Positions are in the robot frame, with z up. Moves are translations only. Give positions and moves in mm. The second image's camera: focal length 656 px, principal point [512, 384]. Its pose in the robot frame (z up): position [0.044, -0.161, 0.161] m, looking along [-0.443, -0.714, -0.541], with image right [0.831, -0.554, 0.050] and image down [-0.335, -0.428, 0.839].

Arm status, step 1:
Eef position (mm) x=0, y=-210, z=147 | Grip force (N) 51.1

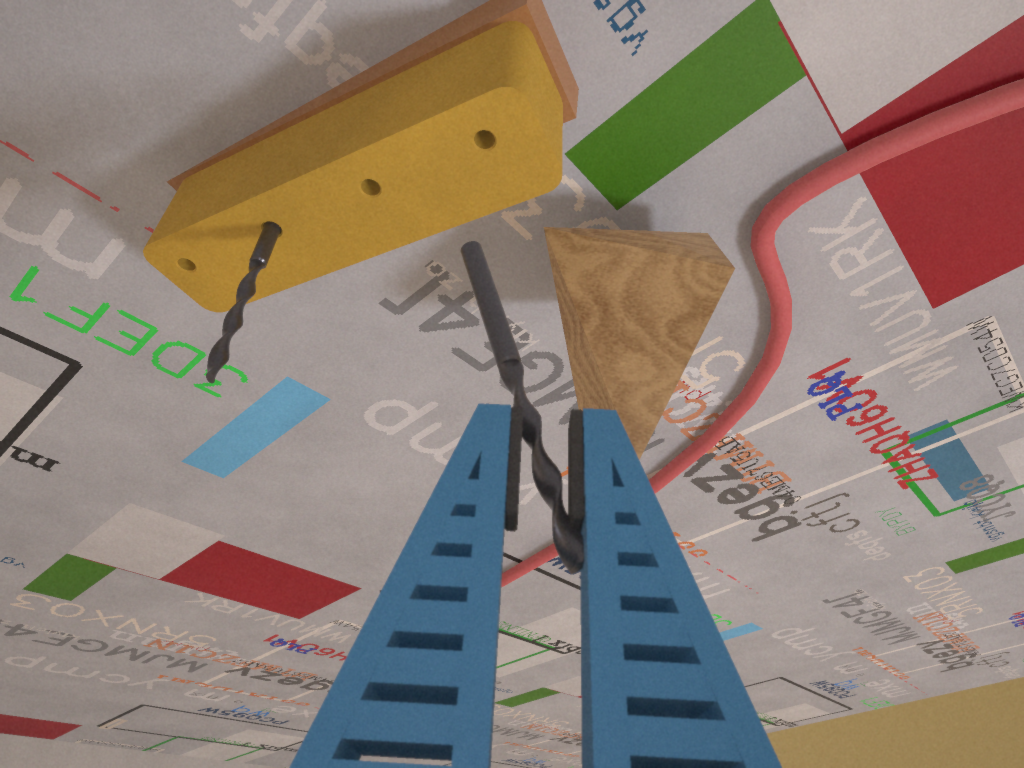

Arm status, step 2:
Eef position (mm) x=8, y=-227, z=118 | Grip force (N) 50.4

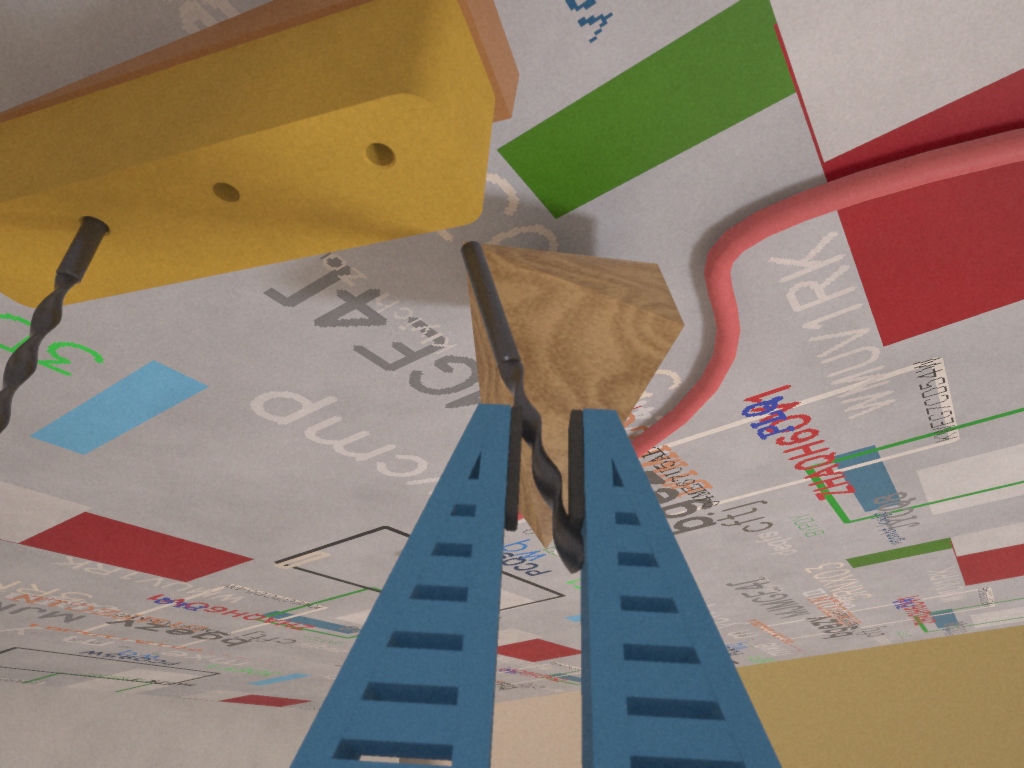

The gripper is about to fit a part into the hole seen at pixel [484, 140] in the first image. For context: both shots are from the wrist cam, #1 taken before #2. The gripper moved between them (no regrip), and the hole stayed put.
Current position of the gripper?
x=8, y=-227, z=118
